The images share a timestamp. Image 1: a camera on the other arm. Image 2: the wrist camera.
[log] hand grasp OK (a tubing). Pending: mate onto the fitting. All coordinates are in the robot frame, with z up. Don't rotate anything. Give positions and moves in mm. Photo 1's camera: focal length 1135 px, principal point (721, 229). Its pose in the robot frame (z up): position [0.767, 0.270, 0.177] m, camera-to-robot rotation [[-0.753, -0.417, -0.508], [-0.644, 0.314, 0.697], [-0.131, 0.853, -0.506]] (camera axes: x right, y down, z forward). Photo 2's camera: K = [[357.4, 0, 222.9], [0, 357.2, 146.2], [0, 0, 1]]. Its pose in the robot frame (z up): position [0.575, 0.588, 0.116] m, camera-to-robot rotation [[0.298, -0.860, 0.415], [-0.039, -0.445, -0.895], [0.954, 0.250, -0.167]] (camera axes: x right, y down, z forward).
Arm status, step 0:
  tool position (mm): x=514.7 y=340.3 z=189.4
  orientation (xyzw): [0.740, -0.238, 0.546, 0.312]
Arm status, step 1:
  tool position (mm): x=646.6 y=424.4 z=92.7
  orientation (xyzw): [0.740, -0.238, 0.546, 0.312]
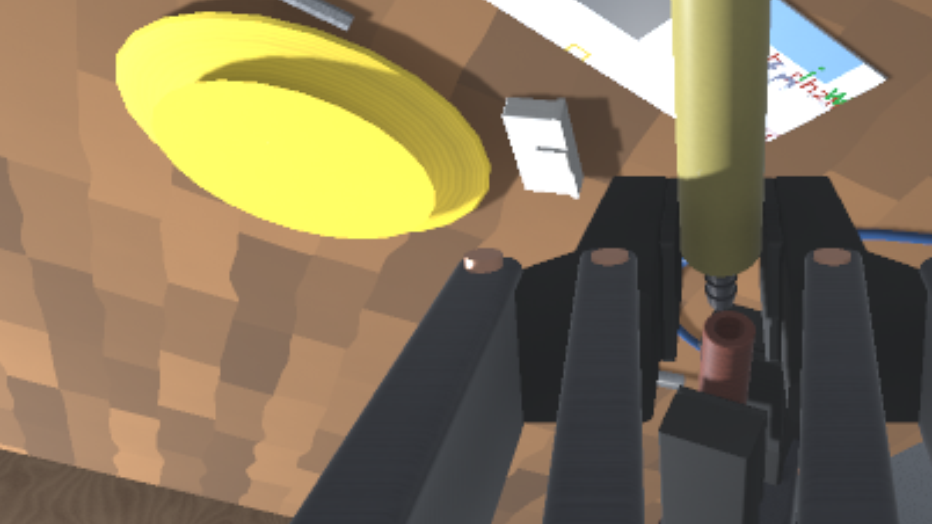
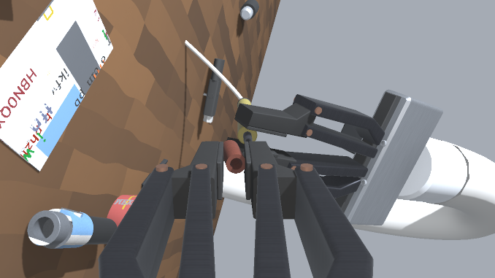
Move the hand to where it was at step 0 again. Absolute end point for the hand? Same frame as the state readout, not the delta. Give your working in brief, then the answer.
Now at x=646.6 y=424.4 z=92.7
Move by x=-131.9 y=-84.1 z=96.7
x: 646.6 - 131.9 = 514.7
y: 424.4 - 84.1 = 340.3
z: 92.7 + 96.7 = 189.4
So: x=514.7 y=340.3 z=189.4
